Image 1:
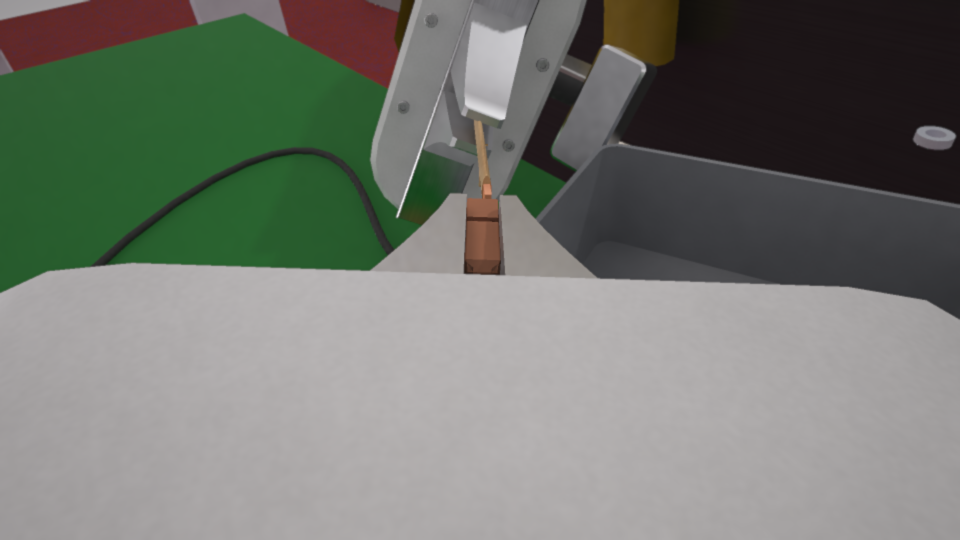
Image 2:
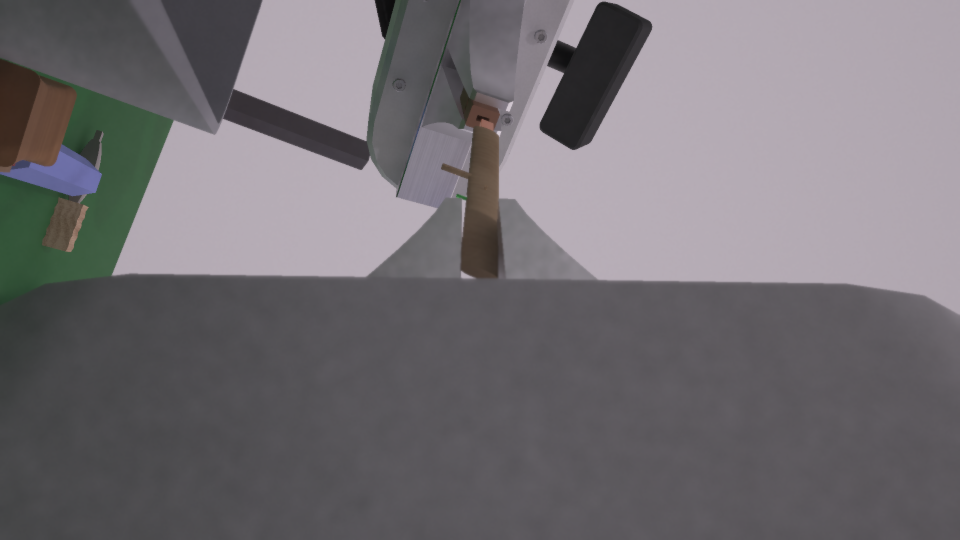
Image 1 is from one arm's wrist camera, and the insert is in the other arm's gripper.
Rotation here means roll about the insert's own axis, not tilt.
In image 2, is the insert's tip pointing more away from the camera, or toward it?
away
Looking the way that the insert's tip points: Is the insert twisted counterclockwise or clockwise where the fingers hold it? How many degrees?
20.2 deg clockwise
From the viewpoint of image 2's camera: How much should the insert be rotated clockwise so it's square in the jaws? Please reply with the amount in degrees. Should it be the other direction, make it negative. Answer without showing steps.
-20.2
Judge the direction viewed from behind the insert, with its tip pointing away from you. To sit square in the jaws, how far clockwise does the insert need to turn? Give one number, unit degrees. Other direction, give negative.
-20.2
